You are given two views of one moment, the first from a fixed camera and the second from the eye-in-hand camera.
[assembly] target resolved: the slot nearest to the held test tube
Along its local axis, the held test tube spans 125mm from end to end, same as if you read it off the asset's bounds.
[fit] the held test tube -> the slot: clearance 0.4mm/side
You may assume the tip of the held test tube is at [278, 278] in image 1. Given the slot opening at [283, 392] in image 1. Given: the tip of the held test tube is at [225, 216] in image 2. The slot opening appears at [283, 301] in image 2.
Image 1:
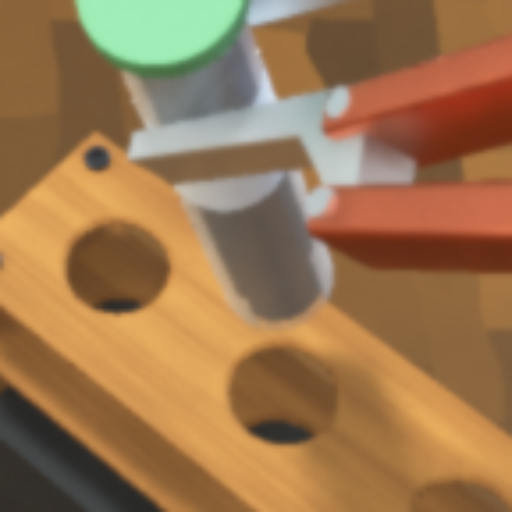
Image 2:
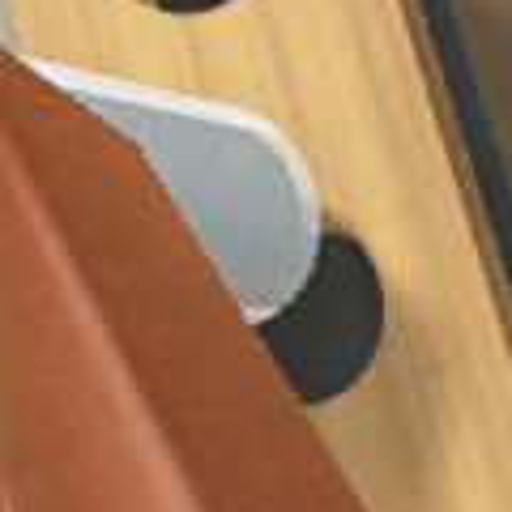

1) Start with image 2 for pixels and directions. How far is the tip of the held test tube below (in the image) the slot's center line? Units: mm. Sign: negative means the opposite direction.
-4.8

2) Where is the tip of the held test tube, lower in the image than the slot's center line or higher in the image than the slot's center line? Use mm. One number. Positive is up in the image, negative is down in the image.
+4.8

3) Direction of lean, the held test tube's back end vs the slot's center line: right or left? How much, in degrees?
left, 15°

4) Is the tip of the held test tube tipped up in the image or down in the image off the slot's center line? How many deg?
up, 2°

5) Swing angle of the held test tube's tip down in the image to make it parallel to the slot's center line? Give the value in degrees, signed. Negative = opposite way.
+2
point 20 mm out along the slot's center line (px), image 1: [287, 341]
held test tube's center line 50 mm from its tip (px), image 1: [237, 178]
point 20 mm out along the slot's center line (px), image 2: [248, 282]
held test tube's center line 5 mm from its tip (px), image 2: [202, 212]
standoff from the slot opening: 35.7 mm
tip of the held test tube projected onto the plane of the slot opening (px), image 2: [289, 255]
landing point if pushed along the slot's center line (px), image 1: [272, 372]
